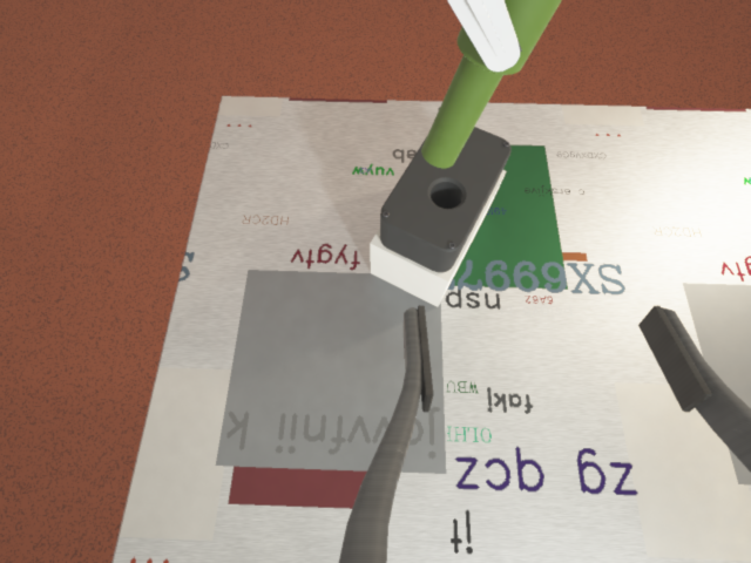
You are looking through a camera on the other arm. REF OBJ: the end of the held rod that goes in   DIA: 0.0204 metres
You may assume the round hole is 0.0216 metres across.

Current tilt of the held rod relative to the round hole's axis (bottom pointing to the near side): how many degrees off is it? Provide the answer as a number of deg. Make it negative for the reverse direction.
11
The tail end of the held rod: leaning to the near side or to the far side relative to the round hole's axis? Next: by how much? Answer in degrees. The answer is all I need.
Far side, 11°
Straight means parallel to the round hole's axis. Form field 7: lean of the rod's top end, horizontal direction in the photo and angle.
Right, 11°
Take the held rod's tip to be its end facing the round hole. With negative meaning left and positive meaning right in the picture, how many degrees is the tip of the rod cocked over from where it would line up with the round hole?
-11°
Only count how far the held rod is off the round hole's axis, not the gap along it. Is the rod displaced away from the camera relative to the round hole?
No
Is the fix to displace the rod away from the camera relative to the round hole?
Yes
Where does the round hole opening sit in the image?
(447, 193)
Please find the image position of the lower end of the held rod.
(438, 154)
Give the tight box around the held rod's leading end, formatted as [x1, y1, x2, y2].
[421, 142, 455, 168]
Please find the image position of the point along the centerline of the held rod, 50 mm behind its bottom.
(477, 76)
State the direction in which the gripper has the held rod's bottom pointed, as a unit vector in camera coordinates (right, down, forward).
[-0.24, 0.49, 0.84]
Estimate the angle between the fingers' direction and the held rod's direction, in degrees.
49°
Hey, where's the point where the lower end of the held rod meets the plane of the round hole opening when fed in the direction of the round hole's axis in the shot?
(429, 193)
